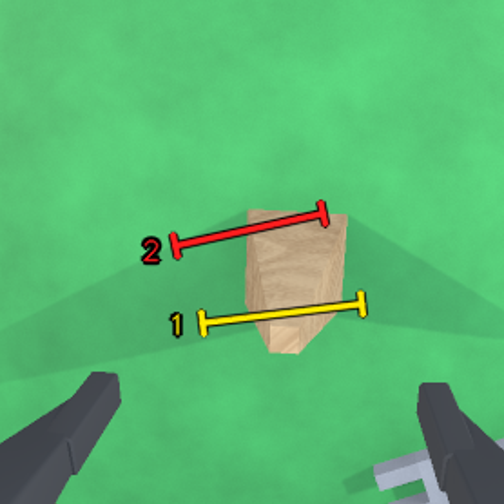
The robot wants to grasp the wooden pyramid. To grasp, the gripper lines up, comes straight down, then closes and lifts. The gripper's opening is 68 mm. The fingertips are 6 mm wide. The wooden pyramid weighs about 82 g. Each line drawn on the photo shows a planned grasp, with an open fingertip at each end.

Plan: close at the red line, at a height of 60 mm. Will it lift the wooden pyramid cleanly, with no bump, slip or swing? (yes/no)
no
